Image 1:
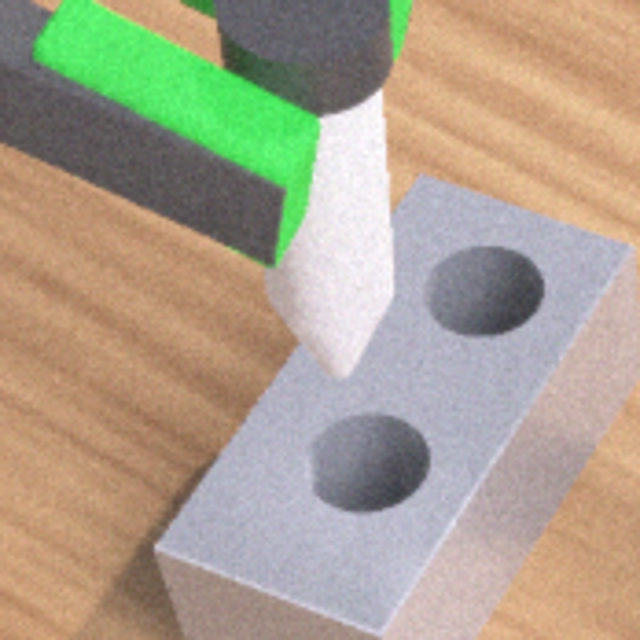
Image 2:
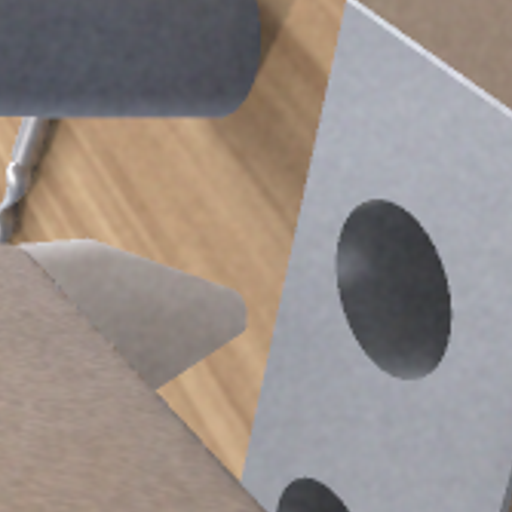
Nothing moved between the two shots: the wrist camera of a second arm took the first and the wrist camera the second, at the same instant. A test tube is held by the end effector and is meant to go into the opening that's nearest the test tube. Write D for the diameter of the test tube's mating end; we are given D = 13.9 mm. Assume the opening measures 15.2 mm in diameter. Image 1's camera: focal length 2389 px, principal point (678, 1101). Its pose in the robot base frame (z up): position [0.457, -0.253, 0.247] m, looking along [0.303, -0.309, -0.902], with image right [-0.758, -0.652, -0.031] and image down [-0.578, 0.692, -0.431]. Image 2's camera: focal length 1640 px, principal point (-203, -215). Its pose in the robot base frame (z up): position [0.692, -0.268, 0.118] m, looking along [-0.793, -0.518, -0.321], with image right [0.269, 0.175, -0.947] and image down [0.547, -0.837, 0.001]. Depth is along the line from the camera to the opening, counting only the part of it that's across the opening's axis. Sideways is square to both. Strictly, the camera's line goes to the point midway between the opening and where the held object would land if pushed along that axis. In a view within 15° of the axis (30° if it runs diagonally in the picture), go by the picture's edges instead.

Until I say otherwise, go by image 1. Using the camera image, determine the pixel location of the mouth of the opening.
(367, 462)

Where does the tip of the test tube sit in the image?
(338, 366)

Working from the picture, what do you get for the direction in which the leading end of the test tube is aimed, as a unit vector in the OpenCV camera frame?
[-0.06, 0.44, 0.90]

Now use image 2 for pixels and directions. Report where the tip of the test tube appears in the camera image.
(236, 311)

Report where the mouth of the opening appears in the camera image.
(390, 288)

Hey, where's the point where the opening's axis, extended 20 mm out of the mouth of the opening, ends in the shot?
(191, 312)

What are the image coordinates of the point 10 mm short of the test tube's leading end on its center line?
(126, 323)

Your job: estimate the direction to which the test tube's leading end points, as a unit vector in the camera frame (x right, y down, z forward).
[0.97, -0.02, 0.24]

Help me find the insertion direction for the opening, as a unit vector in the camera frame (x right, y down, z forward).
[0.95, 0.00, 0.32]

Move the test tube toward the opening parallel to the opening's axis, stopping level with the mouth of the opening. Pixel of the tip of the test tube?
(398, 292)

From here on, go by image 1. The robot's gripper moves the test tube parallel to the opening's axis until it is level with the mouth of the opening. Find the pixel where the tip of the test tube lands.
(360, 461)

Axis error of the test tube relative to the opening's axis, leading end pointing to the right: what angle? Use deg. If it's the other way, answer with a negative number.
-5

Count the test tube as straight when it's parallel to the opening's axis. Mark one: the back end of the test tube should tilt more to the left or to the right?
left

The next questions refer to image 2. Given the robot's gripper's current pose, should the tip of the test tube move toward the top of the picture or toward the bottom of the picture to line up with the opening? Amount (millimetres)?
0 mm
